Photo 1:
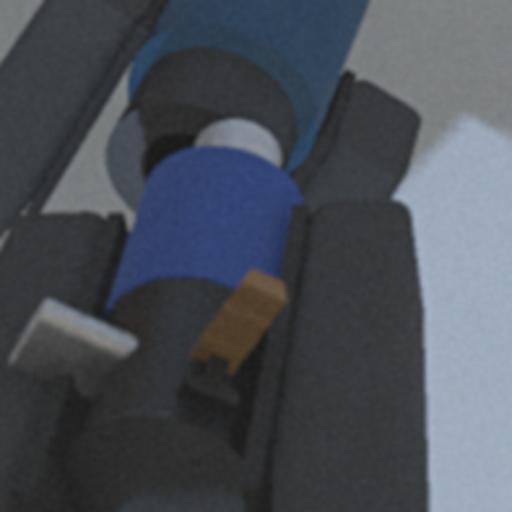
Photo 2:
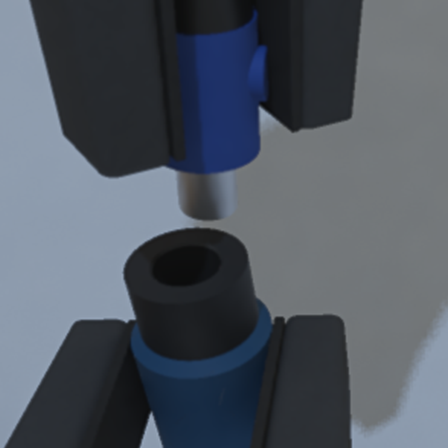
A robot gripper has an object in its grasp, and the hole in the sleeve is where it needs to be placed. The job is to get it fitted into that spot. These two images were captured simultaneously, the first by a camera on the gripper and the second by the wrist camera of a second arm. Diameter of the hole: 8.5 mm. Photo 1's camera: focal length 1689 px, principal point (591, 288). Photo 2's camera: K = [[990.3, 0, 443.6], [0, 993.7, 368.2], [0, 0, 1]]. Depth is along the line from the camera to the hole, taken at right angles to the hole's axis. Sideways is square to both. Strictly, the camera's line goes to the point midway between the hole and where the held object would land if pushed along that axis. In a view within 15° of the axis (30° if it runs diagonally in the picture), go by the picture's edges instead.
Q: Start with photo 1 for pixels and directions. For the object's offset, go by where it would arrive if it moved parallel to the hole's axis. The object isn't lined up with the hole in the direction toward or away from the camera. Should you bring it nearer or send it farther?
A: Farther
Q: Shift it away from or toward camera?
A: Away
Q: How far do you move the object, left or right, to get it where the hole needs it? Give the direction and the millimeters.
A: 3 mm left
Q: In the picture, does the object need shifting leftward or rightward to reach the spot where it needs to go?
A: It needs shifting leftward.
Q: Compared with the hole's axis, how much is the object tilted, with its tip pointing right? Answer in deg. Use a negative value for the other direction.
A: -6
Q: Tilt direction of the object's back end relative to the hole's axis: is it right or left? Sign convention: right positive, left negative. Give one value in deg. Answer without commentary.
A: 6
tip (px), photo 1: (239, 153)
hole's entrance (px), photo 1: (189, 174)
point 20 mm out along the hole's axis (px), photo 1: (119, 316)
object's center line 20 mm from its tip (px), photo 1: (203, 301)
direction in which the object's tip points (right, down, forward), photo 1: [-0.02, -0.64, 0.77]
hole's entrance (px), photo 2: (186, 263)
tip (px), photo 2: (208, 206)
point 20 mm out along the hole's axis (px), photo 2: (151, 120)
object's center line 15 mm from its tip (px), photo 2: (201, 96)
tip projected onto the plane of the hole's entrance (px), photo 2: (213, 227)
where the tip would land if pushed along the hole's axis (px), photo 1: (248, 132)
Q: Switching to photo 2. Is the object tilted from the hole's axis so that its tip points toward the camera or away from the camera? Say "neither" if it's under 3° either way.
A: neither
